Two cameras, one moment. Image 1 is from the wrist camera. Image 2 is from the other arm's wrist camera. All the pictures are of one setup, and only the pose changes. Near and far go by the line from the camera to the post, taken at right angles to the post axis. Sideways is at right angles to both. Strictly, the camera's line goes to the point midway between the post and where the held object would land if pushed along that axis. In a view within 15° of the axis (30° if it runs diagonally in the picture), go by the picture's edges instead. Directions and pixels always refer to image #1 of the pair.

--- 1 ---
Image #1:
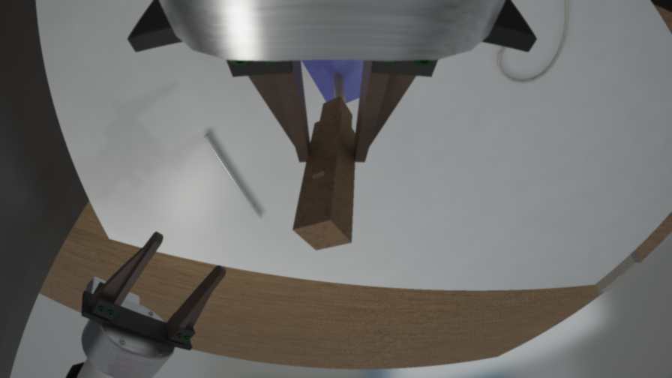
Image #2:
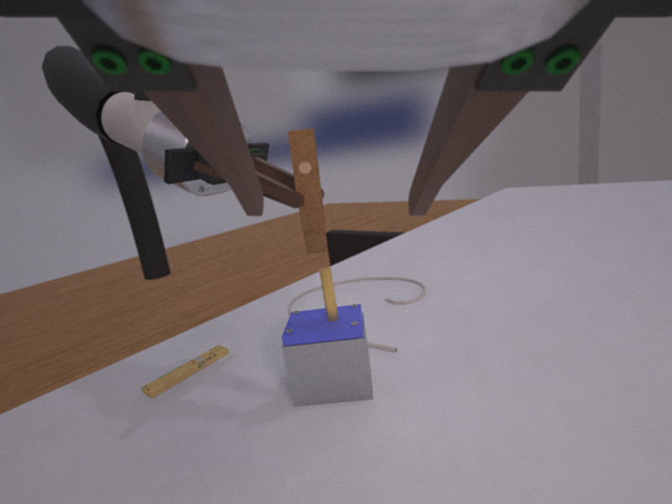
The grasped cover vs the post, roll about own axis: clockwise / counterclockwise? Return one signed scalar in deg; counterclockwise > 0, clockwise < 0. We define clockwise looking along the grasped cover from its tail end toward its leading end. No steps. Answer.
3
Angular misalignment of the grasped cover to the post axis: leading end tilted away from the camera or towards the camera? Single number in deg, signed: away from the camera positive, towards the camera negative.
-5
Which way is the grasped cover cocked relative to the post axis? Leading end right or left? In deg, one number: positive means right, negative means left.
5
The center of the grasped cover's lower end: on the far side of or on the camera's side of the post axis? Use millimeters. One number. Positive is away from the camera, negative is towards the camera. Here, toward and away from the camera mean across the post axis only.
-3
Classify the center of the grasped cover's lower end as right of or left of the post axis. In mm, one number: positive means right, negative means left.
-2
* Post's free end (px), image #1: [340, 102]

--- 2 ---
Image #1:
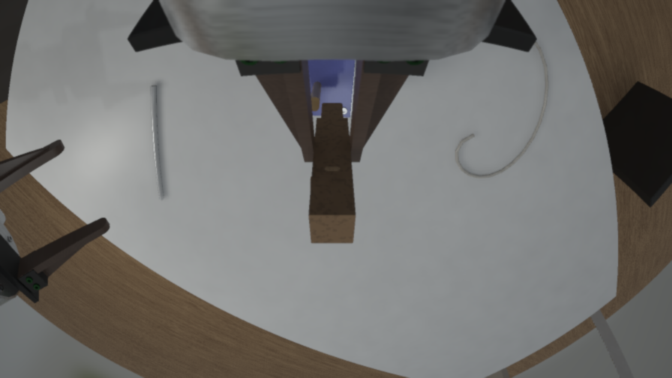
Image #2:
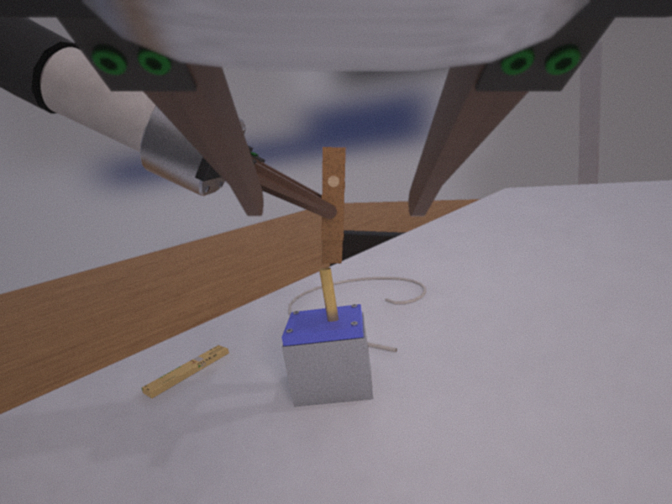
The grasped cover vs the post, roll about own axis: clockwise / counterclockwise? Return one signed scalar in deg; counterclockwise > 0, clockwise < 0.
3
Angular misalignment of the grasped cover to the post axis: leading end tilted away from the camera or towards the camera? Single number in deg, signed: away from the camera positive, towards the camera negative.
-10
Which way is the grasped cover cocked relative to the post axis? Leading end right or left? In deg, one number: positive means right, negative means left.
0
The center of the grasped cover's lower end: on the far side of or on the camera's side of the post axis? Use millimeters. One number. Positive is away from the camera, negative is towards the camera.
5
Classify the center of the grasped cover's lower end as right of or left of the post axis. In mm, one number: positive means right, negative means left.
11
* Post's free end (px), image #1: [314, 104]

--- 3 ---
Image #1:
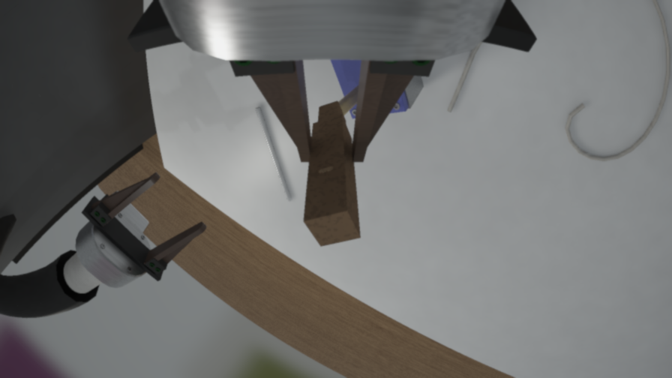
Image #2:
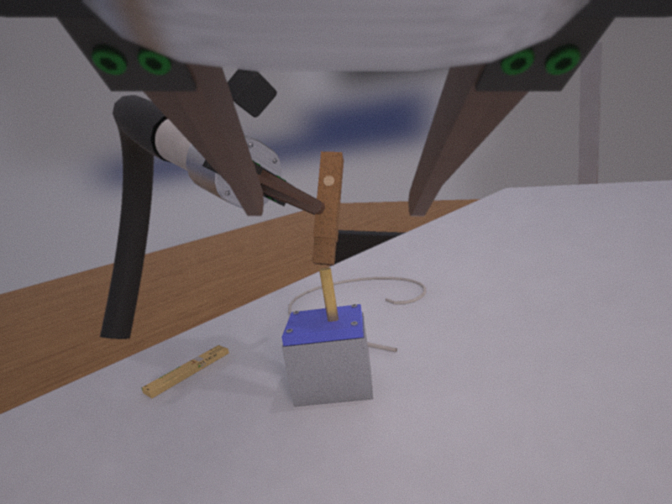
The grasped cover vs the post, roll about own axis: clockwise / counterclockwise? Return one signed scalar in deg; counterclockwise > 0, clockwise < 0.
-3
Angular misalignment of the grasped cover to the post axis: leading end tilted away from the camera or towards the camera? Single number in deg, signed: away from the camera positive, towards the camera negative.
17
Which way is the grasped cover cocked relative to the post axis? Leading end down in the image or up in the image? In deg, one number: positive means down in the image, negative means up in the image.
-21
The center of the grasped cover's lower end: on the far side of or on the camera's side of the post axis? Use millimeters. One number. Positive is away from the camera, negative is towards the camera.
1
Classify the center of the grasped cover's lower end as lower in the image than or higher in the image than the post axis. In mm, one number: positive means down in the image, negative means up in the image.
-1
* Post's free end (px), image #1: [338, 111]

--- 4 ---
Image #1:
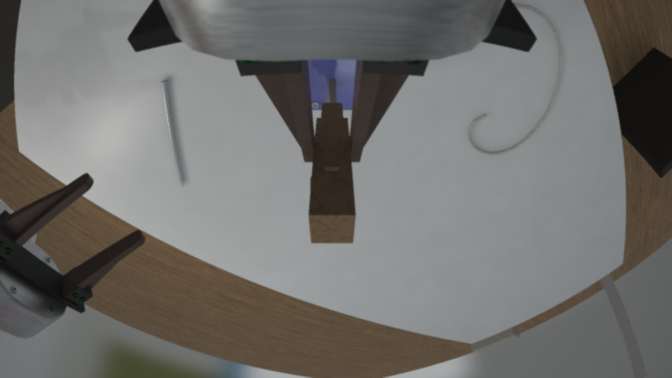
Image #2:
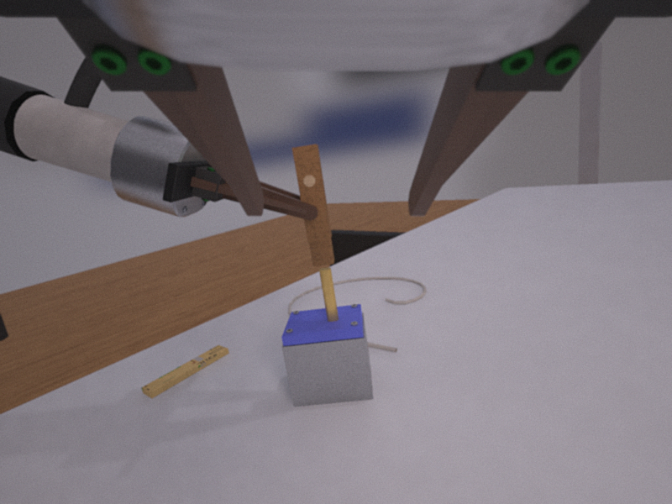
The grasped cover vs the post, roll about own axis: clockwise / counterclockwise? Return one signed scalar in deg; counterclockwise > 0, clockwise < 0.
0
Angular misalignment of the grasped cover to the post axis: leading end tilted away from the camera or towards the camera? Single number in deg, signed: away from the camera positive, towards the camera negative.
0
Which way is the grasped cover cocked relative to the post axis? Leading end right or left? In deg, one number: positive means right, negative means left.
0
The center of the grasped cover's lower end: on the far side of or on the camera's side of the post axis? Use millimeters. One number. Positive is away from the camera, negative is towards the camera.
0
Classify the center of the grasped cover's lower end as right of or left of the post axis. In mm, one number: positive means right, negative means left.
0
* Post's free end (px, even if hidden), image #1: [332, 110]
